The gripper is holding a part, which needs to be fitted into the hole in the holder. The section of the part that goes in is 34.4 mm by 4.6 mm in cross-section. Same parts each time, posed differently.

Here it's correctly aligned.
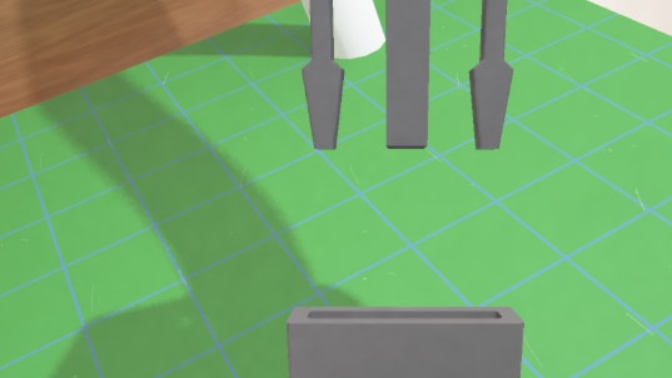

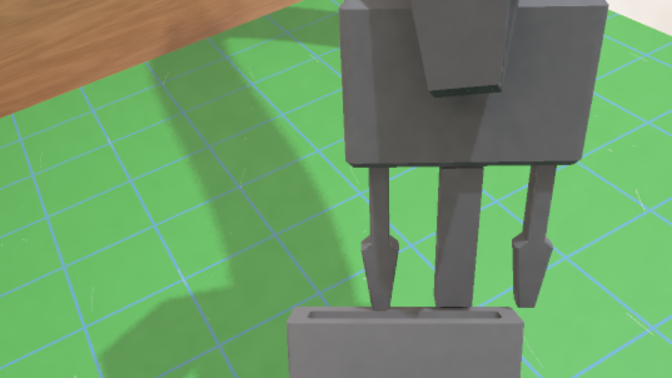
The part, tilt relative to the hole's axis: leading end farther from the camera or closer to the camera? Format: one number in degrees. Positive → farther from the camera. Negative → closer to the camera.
+17
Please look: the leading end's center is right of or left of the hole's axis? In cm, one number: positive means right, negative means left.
+0.90
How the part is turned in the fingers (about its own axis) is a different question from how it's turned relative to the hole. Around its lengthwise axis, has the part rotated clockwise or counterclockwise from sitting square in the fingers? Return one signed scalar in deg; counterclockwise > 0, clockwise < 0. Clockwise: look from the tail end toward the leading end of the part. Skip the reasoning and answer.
+21
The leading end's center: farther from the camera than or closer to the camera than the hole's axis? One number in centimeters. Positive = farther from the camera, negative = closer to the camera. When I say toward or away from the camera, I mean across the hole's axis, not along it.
+0.58
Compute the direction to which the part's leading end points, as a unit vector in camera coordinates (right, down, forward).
[0.01, 0.83, 0.56]

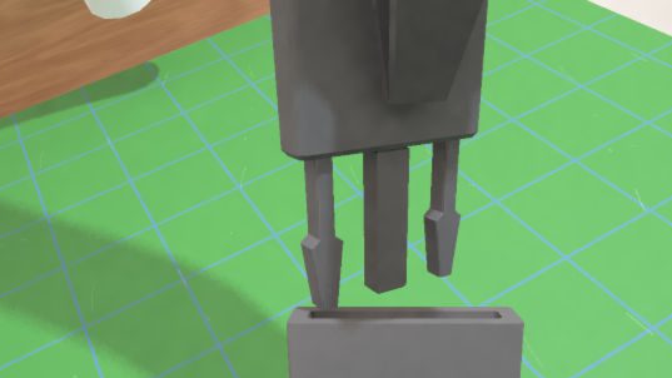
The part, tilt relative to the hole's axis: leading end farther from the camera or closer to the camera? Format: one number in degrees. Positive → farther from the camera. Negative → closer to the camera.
+12
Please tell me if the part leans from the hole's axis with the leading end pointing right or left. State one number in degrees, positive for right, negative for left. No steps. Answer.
0
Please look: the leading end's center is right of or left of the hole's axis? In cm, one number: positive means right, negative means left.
-0.36
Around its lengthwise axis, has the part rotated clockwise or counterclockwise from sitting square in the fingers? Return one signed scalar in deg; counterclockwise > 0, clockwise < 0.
+10
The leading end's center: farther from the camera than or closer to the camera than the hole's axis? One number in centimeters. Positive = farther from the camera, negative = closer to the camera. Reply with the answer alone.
+0.95
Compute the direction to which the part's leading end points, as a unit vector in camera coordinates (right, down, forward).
[0.00, 0.87, 0.49]

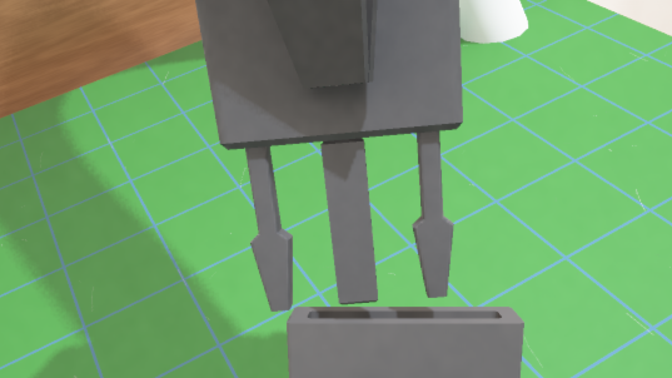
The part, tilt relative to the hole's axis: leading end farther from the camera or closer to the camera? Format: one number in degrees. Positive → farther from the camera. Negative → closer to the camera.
+4
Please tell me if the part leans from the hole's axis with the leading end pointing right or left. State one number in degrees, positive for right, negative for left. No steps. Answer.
+5
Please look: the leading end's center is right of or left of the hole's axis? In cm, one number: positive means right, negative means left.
-0.82
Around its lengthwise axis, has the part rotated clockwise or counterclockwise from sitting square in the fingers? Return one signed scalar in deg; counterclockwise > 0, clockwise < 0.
+17
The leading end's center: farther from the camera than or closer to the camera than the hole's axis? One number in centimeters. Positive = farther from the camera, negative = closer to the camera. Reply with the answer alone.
-0.32
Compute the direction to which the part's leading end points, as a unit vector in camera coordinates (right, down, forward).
[0.08, 0.93, 0.36]

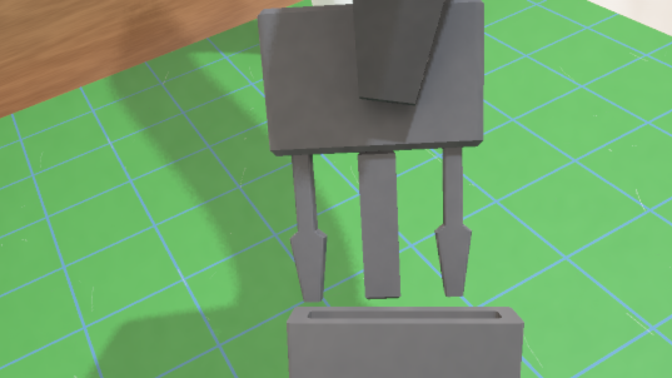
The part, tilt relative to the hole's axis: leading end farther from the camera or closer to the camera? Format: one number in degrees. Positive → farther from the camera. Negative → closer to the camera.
0
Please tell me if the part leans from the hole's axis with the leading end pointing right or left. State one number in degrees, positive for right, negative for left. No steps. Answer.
+3
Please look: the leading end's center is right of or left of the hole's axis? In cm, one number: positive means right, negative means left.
-0.40
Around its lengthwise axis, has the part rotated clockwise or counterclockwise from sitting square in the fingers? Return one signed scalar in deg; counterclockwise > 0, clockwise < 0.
0
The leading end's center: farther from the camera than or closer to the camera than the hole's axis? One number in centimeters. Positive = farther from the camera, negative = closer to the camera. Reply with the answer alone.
+0.78
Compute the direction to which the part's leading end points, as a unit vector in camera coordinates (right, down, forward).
[0.05, 0.96, 0.29]

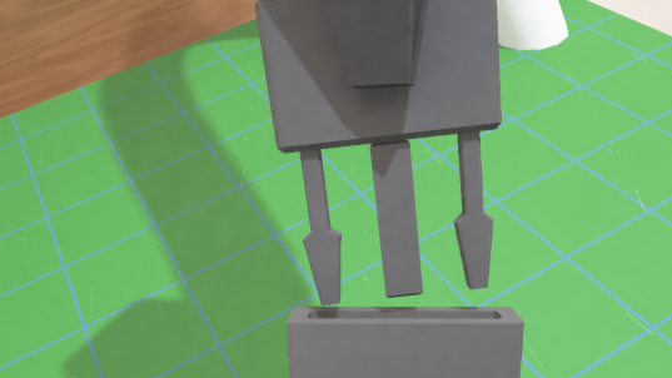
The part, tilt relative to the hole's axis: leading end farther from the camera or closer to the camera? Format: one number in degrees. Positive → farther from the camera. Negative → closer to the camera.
+1
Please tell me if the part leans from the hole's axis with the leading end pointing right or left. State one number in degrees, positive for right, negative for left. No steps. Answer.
+6
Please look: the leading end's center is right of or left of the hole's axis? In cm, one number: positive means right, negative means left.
-0.01
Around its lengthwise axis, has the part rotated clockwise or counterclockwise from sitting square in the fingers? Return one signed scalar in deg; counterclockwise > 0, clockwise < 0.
+23
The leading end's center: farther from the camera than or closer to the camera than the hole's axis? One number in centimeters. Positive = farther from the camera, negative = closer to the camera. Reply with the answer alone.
+0.29
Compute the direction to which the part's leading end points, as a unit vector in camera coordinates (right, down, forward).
[0.11, 0.95, 0.31]

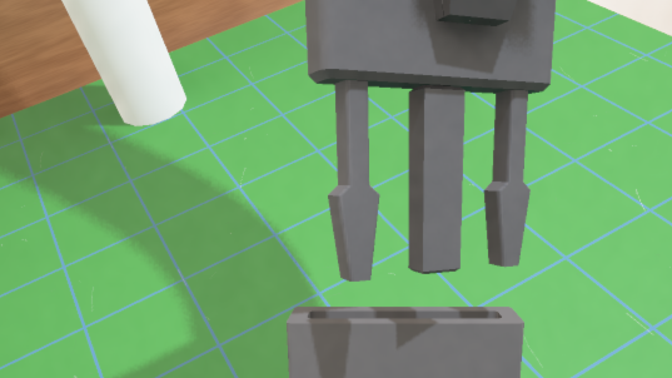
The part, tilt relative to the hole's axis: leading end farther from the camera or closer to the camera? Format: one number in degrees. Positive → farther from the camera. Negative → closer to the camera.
-1
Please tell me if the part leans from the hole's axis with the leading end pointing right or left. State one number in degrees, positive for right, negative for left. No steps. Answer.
+1
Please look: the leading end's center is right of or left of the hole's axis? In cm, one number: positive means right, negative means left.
+0.50
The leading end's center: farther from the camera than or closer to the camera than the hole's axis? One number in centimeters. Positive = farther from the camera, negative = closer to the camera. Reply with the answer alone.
-1.15
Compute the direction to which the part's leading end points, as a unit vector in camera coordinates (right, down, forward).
[0.01, 0.96, 0.28]

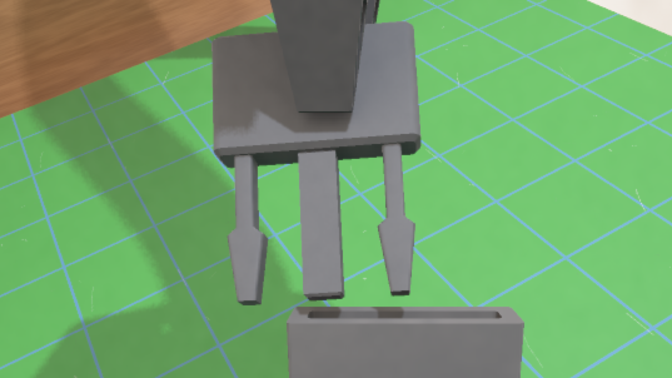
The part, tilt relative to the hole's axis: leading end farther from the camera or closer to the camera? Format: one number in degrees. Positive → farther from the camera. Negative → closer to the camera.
-24
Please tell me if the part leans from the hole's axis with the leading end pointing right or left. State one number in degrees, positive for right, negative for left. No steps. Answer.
+2
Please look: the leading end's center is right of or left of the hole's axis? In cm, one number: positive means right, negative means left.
-1.45
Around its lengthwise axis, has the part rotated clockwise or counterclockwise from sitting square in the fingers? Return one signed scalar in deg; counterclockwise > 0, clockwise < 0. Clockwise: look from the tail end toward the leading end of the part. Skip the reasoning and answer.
+1
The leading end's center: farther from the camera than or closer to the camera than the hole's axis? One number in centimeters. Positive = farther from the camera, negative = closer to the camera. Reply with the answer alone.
-0.06
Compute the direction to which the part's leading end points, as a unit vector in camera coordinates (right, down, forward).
[0.05, 0.99, -0.13]
